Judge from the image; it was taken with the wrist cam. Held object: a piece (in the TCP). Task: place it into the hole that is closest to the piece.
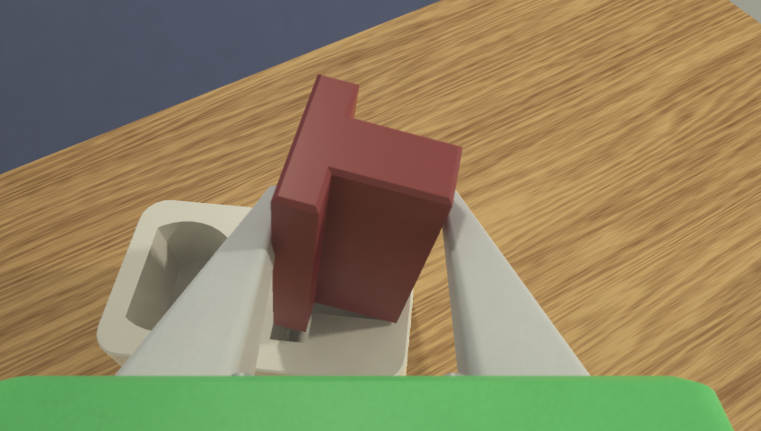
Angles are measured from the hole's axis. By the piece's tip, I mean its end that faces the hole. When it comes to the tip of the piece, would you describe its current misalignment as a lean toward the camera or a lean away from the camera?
Away

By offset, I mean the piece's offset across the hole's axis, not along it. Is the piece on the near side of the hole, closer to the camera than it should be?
Yes

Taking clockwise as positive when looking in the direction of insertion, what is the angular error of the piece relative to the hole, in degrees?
6°

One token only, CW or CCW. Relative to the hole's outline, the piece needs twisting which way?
CCW

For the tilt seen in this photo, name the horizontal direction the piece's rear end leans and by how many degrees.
Right, 8°

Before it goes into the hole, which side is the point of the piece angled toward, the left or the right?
It's angled toward the left.

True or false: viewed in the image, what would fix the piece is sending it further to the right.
False

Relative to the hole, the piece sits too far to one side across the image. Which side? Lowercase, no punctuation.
right

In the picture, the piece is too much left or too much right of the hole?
Too much right
